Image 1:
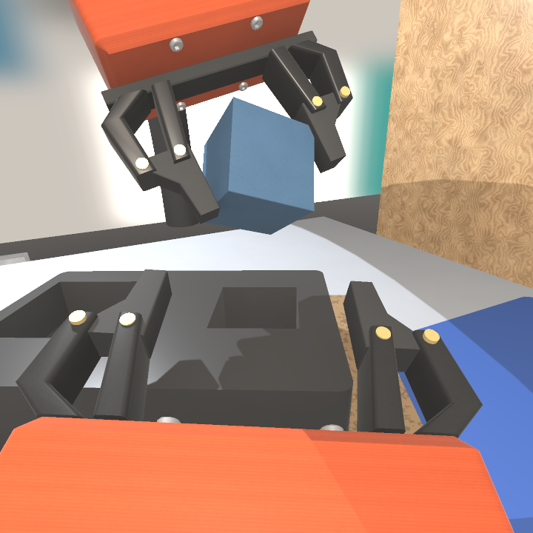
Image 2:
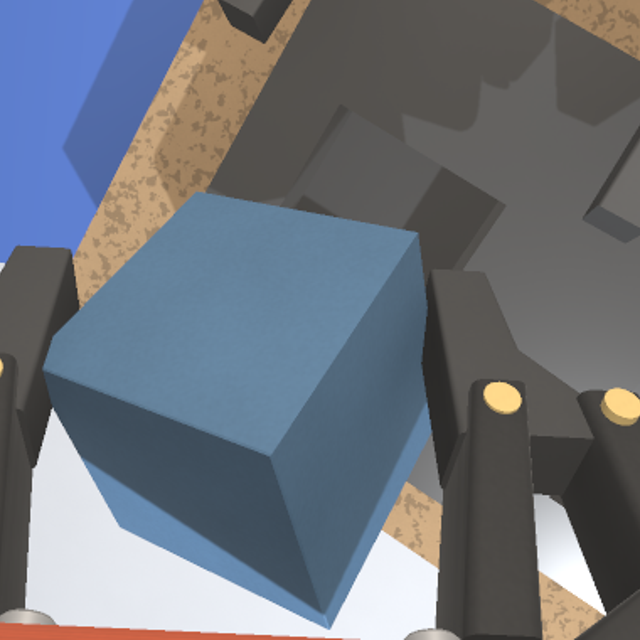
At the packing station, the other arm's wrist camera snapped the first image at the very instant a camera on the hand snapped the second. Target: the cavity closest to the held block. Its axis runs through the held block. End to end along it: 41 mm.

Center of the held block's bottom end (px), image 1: (253, 216)
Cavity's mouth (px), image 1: (256, 305)
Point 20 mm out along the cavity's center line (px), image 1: (255, 267)
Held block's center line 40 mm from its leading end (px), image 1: (256, 137)
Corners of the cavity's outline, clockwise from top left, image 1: (222, 287), (296, 287), (299, 328), (206, 328)
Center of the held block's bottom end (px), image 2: (320, 302)
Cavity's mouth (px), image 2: (371, 233)
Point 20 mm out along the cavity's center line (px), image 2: (356, 252)
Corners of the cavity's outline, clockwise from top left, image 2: (340, 103), (506, 205), (401, 359), (248, 259)
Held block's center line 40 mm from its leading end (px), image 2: (182, 495)
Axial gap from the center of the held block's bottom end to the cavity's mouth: 43.0 mm
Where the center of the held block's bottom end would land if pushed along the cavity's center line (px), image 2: (361, 251)
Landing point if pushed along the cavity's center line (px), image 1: (256, 300)
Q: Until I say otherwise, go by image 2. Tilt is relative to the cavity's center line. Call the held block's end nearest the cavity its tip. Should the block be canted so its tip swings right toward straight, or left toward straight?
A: Left
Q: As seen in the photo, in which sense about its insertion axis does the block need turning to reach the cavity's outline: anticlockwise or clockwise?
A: clockwise
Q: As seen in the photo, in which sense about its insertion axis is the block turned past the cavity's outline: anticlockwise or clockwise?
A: anticlockwise
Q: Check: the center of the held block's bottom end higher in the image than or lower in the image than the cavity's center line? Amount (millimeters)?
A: Lower, 4.1 mm
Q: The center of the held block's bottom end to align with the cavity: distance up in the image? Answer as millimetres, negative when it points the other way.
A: 4.1
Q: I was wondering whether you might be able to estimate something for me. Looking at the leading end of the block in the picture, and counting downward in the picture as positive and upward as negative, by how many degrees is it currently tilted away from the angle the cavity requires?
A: -29°
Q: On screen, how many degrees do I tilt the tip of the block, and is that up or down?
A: 29°, down
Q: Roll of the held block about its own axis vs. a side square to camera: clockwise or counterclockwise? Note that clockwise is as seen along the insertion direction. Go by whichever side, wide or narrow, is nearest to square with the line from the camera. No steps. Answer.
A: Counterclockwise
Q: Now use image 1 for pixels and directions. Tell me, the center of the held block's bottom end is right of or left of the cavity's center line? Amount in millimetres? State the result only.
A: Right, 0.2 mm
